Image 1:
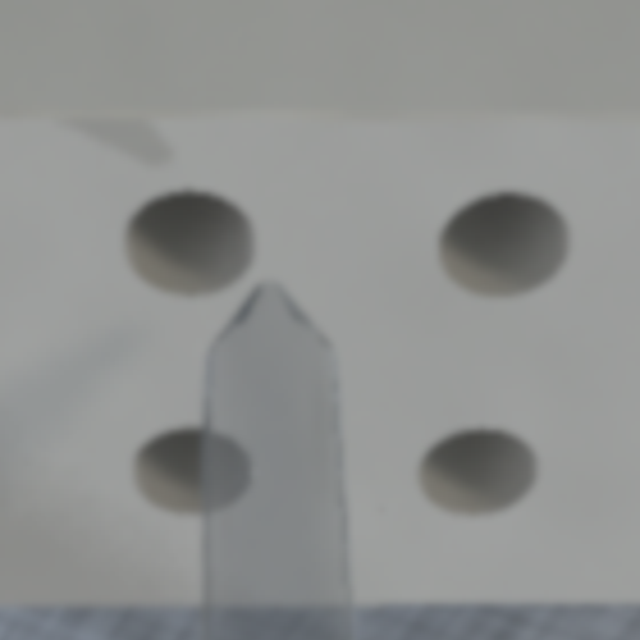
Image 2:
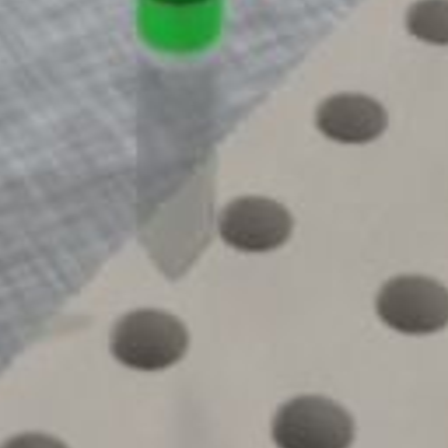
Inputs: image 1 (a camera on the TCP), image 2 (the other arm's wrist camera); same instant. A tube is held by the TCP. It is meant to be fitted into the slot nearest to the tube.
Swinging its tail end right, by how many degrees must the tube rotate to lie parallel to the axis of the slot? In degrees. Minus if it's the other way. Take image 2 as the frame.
0
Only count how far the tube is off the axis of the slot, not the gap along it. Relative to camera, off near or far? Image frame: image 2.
Far
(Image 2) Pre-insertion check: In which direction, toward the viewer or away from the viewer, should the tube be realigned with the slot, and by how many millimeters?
Toward the viewer, 6.0 mm
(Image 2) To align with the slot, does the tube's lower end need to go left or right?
left
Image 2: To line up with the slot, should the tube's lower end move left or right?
left
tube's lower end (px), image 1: (269, 293)
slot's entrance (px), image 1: (190, 244)
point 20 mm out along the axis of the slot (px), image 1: (186, 392)
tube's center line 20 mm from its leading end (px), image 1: (273, 451)
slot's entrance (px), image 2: (148, 339)
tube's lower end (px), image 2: (173, 274)
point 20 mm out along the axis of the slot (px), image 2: (148, 247)
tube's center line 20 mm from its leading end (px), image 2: (175, 179)
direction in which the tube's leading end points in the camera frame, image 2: [0.03, 0.66, 0.75]
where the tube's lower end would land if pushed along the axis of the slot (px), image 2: (173, 308)
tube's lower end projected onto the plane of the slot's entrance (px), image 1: (268, 241)
